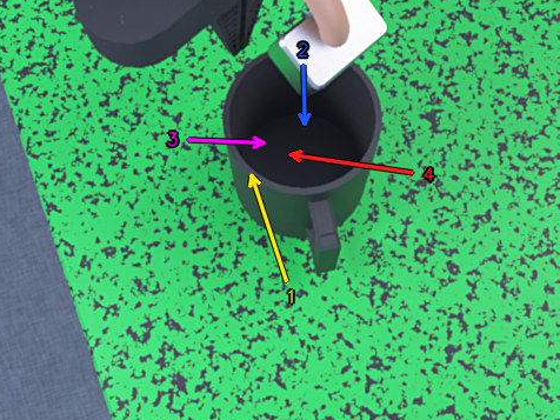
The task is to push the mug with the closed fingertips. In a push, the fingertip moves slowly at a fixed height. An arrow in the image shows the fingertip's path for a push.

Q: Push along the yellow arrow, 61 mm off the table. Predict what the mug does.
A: It slides, and turns clockwise by about 30° (seen from above).
